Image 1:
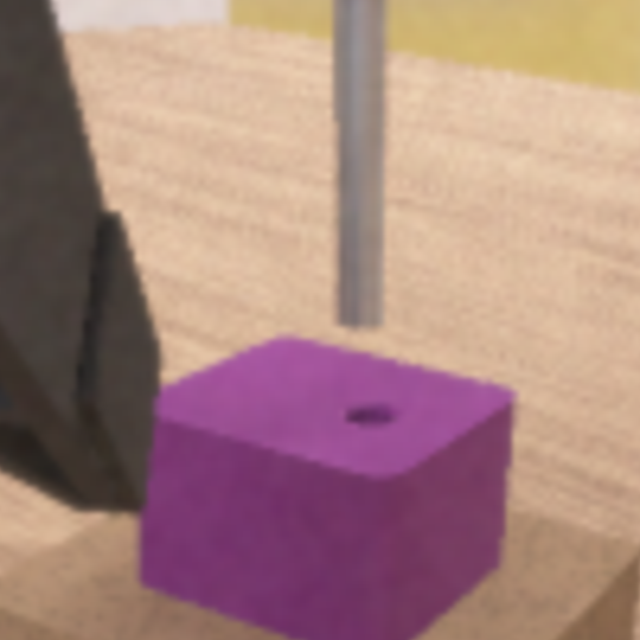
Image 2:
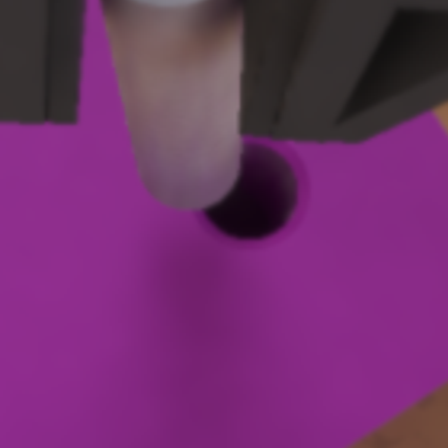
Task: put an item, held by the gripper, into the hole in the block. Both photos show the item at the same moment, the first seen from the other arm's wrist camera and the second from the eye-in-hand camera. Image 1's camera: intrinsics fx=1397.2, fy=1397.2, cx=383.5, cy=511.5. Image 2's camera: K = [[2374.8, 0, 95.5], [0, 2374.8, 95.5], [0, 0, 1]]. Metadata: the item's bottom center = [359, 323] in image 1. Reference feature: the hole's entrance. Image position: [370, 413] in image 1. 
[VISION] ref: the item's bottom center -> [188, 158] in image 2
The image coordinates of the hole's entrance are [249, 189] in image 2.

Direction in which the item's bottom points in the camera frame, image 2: [0.05, 0.19, 0.98]
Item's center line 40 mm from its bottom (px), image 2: [177, 34]
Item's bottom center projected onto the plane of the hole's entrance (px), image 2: [178, 186]
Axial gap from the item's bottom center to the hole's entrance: 12.2 mm
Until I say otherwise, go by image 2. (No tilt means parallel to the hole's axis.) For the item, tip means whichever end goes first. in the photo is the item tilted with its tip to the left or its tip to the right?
right
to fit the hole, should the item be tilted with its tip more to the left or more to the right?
left
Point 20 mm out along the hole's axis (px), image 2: [275, 143]
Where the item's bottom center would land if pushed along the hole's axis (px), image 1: [356, 401]
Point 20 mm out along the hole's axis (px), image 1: [376, 281]
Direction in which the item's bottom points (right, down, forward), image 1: [-0.01, 0.93, 0.37]
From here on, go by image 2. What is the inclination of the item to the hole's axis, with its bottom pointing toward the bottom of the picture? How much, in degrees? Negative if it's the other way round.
0
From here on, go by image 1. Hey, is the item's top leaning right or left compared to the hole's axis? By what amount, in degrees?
Left, 2°
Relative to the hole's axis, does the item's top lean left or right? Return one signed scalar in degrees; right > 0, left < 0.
-2
